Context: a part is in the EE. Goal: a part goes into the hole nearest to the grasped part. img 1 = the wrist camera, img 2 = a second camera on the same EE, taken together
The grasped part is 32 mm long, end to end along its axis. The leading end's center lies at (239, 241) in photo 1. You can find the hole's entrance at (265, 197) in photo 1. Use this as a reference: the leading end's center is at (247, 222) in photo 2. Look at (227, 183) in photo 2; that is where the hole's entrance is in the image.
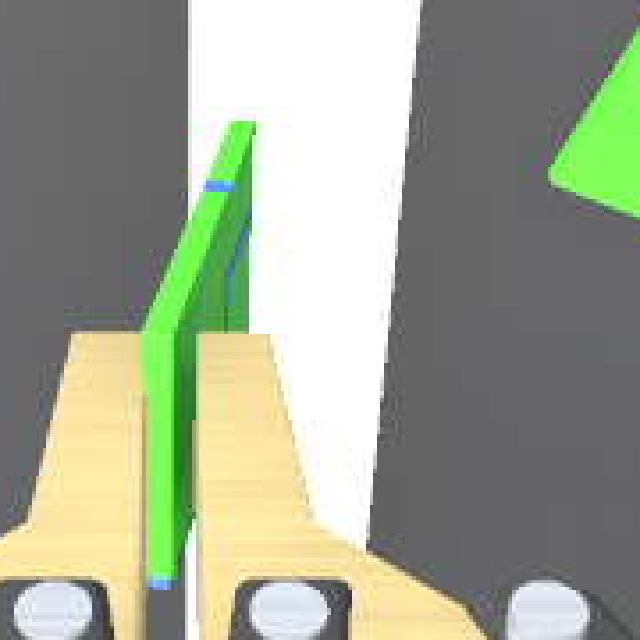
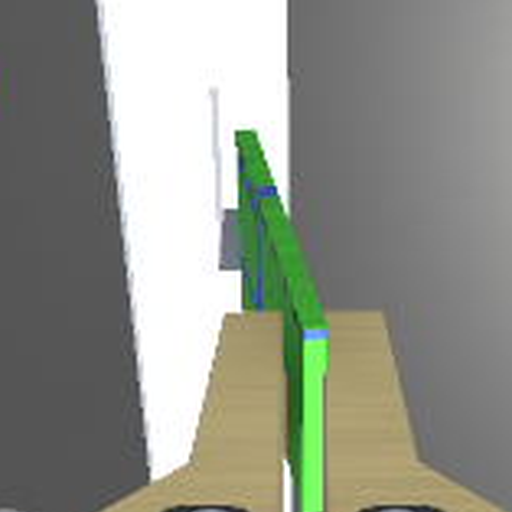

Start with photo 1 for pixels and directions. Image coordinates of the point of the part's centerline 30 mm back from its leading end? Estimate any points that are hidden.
(163, 453)
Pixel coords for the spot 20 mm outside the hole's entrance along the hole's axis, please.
(276, 323)
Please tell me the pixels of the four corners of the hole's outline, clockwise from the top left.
(252, 73), (287, 73), (276, 309), (244, 309)
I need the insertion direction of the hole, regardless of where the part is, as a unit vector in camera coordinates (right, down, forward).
[0.00, -0.61, 0.79]
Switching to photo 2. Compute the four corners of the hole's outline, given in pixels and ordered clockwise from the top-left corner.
(208, 85), (237, 85), (244, 270), (218, 270)
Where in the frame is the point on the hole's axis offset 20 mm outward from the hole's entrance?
(218, 294)
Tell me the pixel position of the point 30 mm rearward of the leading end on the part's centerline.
(309, 412)
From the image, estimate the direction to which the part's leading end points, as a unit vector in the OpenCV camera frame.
[-0.22, -0.66, 0.72]
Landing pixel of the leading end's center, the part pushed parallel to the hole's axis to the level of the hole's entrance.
(250, 183)
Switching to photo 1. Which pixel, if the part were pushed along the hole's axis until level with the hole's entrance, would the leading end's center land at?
(237, 197)
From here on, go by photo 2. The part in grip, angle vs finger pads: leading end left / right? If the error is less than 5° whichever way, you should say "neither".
Left
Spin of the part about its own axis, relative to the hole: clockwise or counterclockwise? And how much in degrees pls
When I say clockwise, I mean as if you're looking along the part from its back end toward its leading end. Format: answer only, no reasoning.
0°
